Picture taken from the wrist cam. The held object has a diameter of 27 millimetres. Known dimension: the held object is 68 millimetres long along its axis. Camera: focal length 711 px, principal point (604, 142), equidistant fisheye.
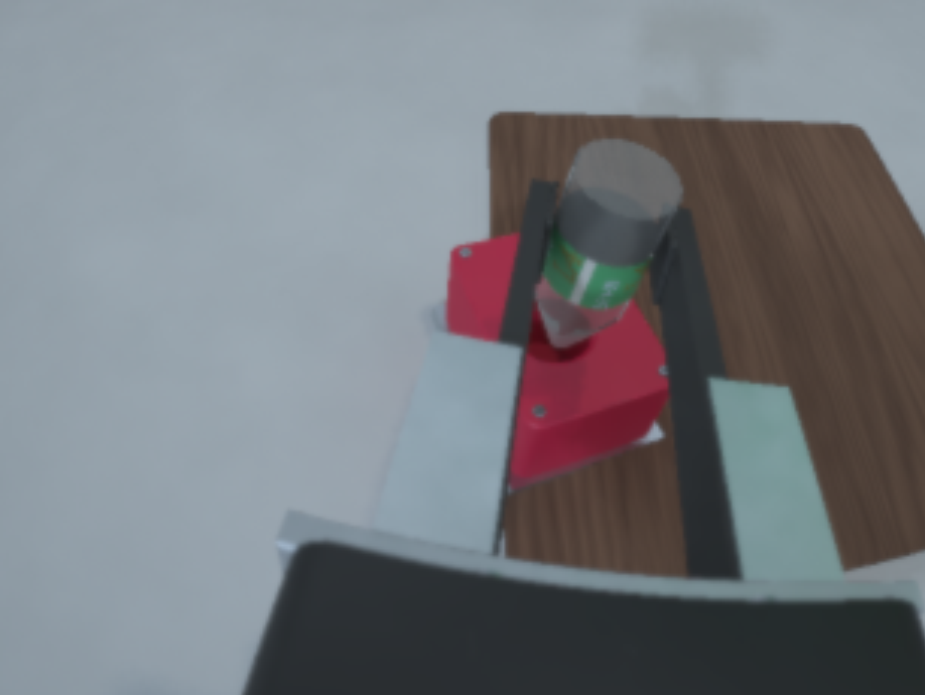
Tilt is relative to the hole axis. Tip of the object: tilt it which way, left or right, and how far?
4° to the right
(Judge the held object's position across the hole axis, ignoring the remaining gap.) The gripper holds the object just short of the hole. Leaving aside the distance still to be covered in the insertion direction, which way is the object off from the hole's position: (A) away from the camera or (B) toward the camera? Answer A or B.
B
